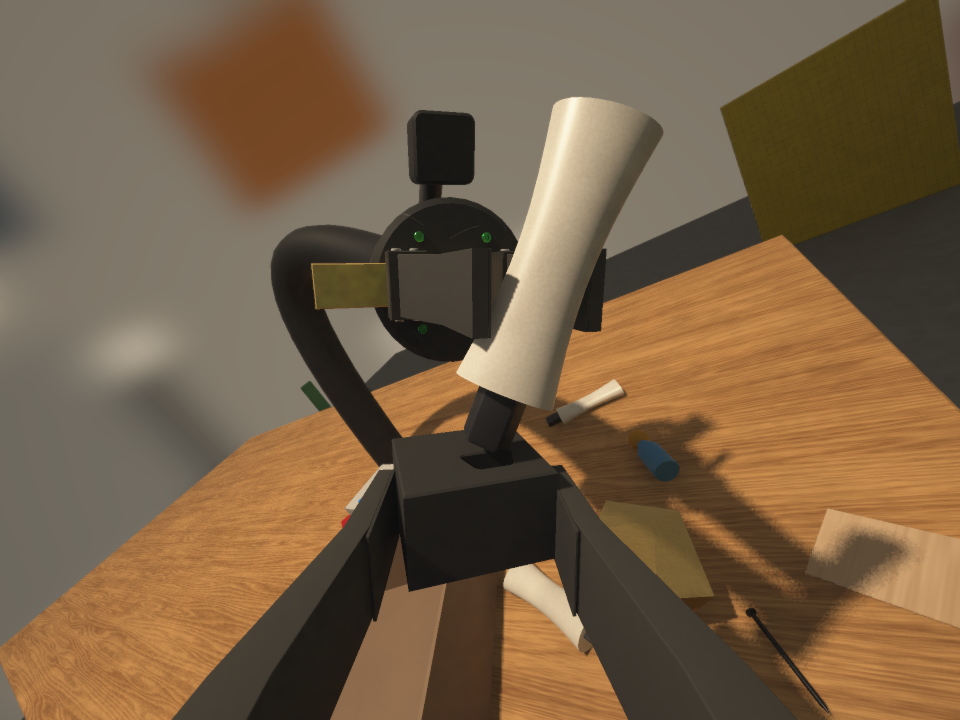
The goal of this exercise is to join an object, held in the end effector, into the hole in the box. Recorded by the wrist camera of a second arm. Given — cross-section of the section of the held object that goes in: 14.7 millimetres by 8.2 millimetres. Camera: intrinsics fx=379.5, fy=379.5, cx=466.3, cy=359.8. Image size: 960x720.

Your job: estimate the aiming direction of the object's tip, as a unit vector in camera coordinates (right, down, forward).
[-0.34, 0.93, 0.11]
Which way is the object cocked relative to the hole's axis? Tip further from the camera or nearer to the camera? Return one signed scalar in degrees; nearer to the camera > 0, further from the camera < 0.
7
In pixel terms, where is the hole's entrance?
(490, 458)
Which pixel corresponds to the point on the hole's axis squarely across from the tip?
(490, 444)
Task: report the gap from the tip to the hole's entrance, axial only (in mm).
4.6
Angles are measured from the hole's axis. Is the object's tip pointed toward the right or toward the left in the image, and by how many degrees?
Toward the left, 21°
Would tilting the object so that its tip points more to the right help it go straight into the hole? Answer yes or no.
yes
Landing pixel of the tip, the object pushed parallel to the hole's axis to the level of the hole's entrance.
(483, 458)
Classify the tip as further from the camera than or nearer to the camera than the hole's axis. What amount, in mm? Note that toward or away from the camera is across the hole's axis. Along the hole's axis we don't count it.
0.0 mm
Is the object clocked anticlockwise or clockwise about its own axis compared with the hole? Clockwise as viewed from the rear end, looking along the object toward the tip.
Clockwise
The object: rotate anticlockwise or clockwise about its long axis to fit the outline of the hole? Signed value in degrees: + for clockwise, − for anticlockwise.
-29
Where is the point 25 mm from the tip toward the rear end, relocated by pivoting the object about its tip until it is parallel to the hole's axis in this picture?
(482, 358)
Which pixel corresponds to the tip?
(483, 444)
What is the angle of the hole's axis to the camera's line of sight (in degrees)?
63
